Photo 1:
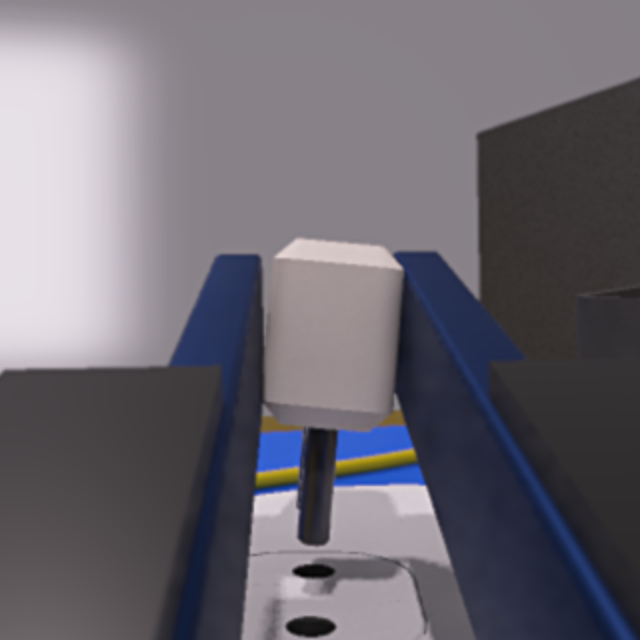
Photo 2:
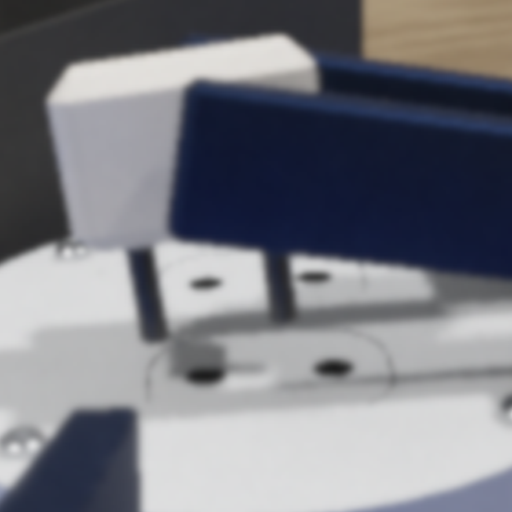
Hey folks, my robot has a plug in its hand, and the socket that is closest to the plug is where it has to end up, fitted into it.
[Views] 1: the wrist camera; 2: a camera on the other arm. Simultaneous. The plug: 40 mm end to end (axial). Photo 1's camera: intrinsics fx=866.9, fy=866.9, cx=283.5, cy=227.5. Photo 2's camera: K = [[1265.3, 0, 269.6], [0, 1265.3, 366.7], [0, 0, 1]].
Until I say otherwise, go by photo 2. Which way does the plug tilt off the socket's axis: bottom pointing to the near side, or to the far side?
Near side
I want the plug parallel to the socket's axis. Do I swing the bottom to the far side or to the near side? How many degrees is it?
Far side, 6°
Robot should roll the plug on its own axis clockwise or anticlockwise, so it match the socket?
clockwise
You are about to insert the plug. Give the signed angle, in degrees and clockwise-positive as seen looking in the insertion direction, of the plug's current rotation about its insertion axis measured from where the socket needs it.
-2°
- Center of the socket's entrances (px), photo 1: (312, 596)
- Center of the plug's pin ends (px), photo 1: (311, 526)
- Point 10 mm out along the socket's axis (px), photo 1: (311, 521)
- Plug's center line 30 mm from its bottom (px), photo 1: (329, 316)
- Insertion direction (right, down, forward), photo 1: [0.01, 1.00, -0.03]
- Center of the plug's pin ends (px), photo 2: (220, 330)
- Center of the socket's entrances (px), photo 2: (269, 372)
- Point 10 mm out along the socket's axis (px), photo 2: (266, 310)
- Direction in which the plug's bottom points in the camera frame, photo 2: [0.13, 0.93, 0.35]
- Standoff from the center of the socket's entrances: 7 mm
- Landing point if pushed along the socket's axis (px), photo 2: (223, 375)
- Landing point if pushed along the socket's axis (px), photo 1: (311, 578)
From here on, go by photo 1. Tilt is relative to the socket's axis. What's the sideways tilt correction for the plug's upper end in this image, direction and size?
Left, 6°
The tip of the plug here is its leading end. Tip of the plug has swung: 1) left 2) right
1
